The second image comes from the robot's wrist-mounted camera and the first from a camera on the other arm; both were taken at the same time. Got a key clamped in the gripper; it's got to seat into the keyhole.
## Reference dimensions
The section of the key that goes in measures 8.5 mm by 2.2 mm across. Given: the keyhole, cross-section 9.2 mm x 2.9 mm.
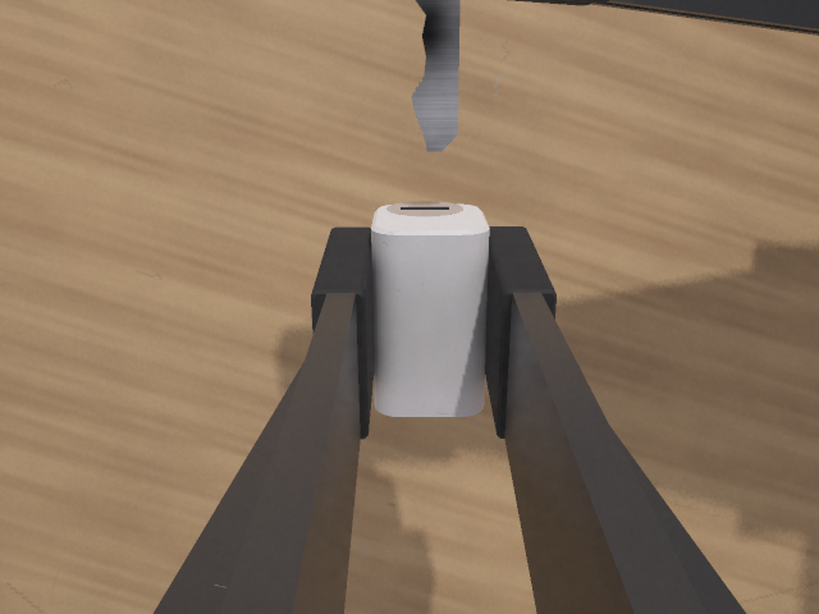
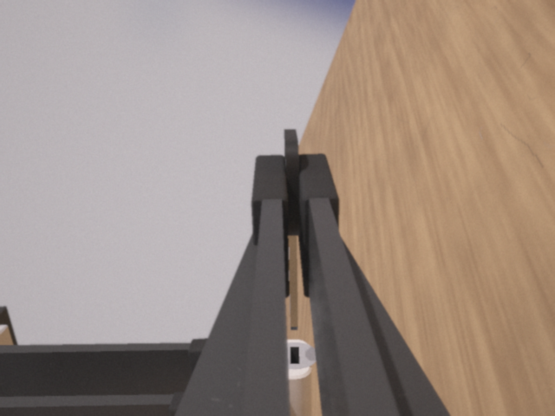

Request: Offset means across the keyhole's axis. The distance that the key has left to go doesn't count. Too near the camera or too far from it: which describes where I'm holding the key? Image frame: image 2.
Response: Too near the camera.
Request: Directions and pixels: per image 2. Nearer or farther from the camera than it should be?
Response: nearer
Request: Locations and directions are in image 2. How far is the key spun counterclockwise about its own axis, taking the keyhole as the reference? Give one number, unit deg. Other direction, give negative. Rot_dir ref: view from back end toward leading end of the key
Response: 2.3
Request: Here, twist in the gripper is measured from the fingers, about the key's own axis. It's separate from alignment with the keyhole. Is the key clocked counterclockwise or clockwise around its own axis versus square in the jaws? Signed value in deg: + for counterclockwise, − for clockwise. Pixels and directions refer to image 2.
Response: 0.0
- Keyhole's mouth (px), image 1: (424, 208)
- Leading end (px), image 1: (434, 151)
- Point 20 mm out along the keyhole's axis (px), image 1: (425, 99)
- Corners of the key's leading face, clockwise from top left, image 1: (426, 150), (440, 150), (441, 151), (427, 151)
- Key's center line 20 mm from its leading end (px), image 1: (434, 36)
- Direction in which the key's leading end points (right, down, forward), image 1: [0.00, 0.95, 0.32]
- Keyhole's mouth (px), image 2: (294, 355)
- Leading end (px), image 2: (293, 328)
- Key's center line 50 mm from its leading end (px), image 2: (291, 167)
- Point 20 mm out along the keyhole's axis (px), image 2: (293, 298)
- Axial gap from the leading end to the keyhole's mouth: 10.8 mm
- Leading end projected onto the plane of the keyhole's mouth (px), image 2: (294, 358)
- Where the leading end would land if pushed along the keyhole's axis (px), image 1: (433, 208)
